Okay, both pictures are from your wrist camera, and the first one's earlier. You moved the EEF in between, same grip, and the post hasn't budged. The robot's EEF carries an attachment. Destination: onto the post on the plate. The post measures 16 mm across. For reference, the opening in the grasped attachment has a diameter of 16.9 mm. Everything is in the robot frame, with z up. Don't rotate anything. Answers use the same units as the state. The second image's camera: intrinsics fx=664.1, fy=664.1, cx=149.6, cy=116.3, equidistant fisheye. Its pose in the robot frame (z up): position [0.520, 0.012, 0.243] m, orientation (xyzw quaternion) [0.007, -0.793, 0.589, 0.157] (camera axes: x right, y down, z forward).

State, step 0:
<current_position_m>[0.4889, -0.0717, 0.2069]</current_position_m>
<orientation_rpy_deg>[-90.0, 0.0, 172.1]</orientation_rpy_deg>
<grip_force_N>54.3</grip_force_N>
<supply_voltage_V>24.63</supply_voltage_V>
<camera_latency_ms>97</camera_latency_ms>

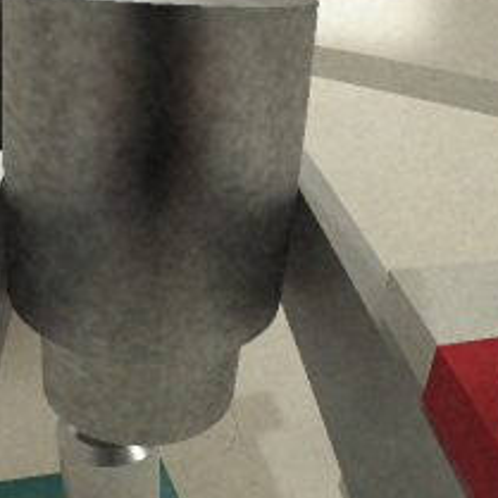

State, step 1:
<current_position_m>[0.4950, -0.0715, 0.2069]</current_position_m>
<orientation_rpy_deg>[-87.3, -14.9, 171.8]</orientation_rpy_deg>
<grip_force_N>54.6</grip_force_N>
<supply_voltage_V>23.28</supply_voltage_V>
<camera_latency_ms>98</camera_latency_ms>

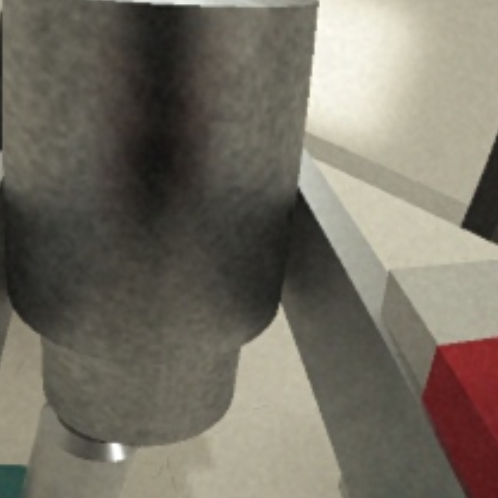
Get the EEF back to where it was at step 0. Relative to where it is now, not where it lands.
[-0.0061, -0.0002, 0.0000]
